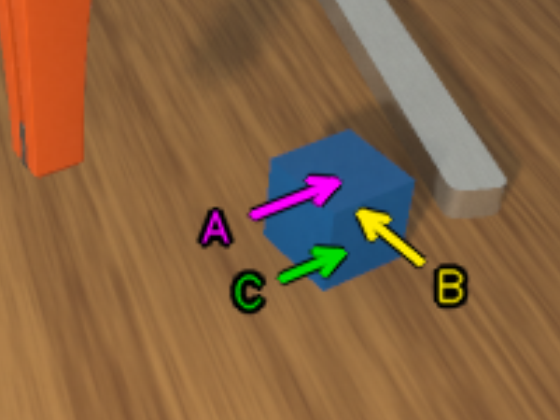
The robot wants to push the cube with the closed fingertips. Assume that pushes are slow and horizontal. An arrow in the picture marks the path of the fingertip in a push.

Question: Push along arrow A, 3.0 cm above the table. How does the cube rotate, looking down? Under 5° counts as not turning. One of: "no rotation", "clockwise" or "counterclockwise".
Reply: no rotation
